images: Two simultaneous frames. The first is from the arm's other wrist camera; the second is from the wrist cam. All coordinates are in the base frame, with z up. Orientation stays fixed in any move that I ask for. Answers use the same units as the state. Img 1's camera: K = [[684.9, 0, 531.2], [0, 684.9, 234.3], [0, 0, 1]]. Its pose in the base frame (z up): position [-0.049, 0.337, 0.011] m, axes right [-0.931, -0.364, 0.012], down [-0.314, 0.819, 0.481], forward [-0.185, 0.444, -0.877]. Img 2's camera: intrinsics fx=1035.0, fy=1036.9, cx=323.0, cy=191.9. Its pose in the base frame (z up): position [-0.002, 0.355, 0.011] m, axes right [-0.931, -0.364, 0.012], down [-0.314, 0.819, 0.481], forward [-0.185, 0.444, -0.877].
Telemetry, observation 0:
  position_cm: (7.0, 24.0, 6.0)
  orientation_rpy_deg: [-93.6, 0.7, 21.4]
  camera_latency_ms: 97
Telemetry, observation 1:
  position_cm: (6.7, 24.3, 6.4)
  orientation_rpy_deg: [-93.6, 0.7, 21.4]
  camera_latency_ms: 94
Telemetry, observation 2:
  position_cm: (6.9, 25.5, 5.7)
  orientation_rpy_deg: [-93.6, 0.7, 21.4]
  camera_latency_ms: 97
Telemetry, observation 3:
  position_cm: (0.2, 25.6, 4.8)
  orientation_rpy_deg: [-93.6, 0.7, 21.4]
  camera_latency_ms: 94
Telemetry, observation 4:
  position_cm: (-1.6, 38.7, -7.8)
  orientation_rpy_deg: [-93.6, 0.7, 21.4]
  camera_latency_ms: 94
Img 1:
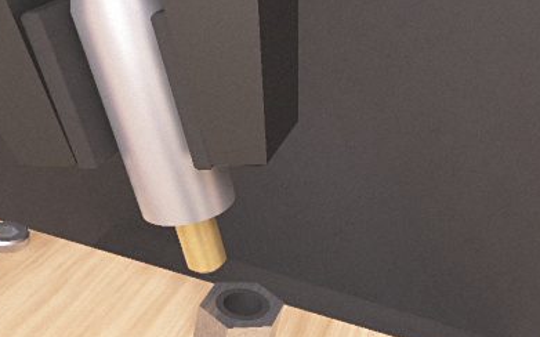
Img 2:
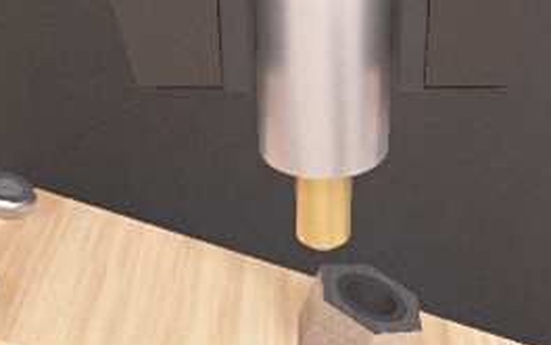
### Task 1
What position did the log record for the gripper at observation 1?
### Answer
(6.7, 24.3, 6.4)

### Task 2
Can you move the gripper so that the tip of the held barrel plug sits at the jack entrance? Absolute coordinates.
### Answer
(-2.3, 39.1, -7.6)
